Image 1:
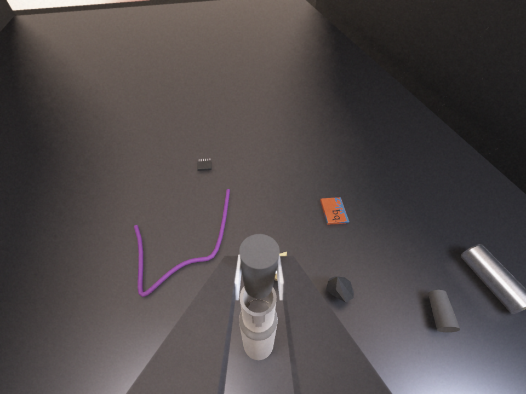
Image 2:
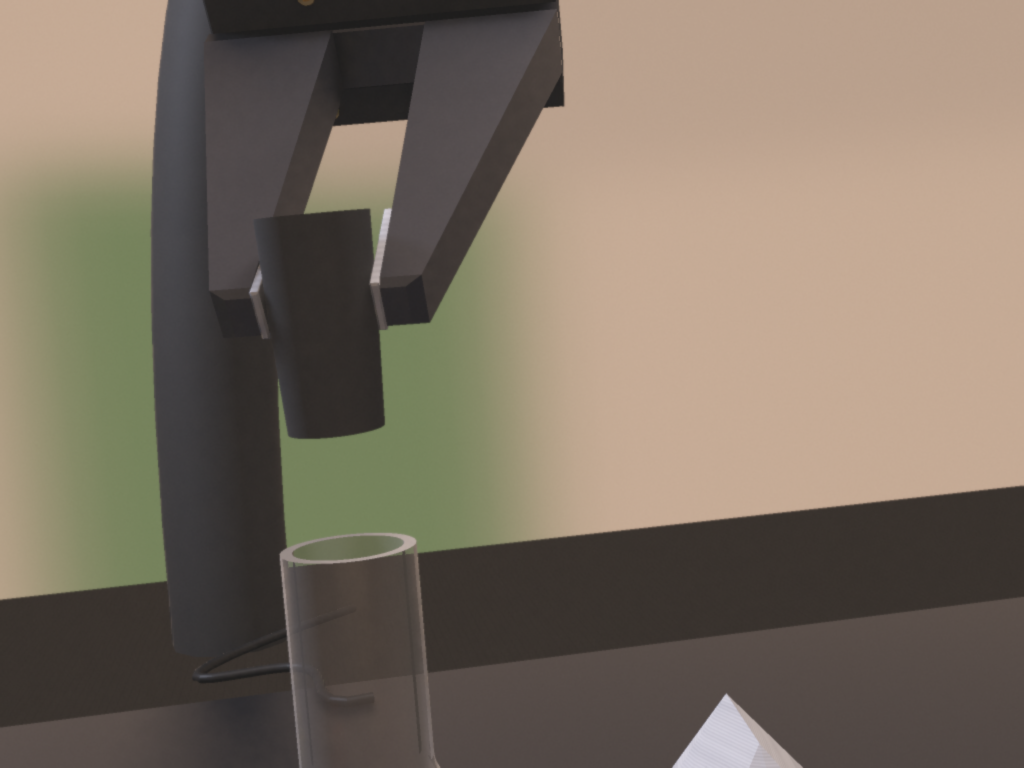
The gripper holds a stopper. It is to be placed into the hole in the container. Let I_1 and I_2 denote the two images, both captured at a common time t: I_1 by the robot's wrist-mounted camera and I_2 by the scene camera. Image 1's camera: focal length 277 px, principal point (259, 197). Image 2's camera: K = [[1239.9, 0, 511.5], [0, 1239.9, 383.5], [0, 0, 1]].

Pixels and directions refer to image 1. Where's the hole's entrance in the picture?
(258, 297)

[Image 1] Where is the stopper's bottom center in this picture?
(258, 284)

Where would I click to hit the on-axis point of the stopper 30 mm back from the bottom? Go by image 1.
(259, 258)

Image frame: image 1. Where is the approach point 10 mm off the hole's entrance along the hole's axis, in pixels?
(258, 291)

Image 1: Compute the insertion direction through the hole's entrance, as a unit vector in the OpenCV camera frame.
[0.00, 0.64, 0.77]

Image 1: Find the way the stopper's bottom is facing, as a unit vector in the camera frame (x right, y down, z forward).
[-0.01, 0.68, 0.74]

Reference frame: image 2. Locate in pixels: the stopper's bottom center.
(336, 429)

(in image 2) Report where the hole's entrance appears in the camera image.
(348, 547)

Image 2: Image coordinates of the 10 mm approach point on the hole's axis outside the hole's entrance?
(343, 492)

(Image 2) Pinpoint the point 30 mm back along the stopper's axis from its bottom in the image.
(317, 260)

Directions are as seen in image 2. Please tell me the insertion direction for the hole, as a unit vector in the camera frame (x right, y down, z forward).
[0.08, 0.99, 0.08]

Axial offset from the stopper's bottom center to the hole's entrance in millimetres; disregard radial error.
21.3 mm

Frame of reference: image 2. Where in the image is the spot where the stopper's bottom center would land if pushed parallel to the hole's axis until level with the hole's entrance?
(347, 547)

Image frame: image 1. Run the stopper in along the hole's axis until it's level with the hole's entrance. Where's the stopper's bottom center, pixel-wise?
(258, 297)

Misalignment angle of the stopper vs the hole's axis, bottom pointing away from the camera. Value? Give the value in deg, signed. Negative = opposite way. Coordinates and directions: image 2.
3

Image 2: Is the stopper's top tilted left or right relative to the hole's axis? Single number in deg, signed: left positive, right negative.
1

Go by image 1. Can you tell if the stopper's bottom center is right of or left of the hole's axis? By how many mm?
right, 0.3 mm

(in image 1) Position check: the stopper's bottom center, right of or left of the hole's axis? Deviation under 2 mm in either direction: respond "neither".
neither
